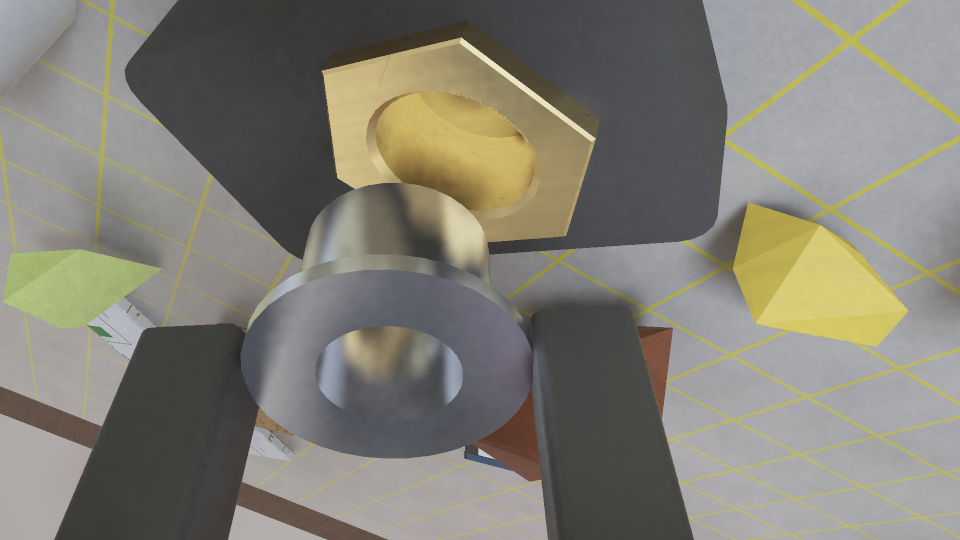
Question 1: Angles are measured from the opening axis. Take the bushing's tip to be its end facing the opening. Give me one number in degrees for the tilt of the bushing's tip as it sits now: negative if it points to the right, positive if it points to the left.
+11.6°
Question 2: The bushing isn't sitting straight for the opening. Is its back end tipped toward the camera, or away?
Toward
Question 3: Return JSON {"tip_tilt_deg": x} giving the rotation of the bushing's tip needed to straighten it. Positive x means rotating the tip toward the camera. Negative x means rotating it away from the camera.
{"tip_tilt_deg": 18.3}
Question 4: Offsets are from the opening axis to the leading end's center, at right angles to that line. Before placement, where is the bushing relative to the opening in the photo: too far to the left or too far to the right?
It's too far to the left.
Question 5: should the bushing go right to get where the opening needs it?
yes
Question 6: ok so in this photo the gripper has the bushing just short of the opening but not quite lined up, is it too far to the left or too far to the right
too far to the left
